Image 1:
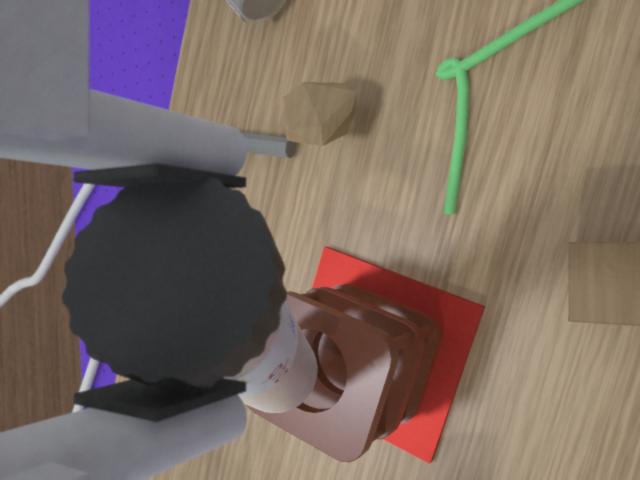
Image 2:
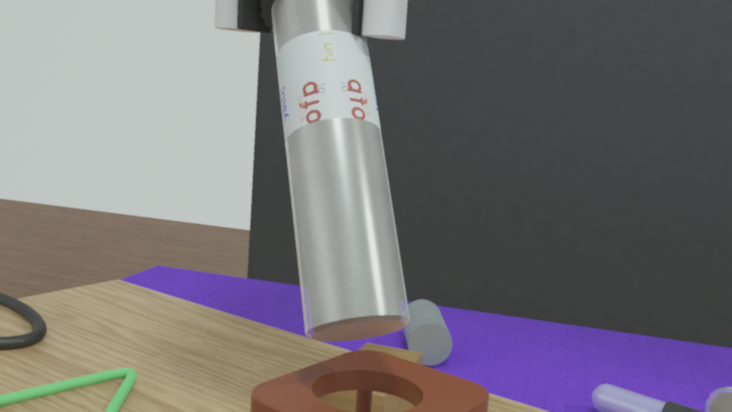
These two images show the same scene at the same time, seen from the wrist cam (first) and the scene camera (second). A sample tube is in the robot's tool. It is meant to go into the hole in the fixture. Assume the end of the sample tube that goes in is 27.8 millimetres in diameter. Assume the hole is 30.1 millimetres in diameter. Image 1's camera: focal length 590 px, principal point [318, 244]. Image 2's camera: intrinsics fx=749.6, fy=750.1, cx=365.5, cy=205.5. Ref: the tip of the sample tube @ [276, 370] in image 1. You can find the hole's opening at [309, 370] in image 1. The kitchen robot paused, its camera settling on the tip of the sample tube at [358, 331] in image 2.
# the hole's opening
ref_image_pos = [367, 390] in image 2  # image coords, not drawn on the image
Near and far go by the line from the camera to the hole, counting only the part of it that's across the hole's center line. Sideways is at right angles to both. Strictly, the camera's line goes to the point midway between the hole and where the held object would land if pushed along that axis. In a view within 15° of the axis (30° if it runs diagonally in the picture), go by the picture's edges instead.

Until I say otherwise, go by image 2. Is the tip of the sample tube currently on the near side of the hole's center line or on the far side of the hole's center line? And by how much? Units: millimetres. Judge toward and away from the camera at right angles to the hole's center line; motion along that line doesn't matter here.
2 mm to the near side
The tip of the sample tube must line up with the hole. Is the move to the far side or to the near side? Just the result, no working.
far side
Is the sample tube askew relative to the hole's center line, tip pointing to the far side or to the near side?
near side
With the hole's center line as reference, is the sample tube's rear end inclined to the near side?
no
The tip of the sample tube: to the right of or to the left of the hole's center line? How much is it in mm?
4 mm left
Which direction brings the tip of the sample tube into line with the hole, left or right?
right
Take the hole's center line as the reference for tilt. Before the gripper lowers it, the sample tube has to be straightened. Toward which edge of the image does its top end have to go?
Right
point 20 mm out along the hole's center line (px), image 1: [279, 382]
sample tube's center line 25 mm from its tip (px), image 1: [263, 359]
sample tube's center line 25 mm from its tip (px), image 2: [346, 241]
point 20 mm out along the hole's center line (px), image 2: [373, 318]
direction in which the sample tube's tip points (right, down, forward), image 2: [0.13, 0.93, -0.34]
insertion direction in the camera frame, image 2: [-0.07, 0.99, 0.14]
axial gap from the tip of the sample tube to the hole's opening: 17 mm
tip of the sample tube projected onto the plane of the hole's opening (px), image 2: [353, 392]
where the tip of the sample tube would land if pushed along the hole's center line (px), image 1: [302, 362]
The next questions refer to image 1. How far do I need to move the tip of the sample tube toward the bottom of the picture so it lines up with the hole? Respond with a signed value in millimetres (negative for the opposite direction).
4
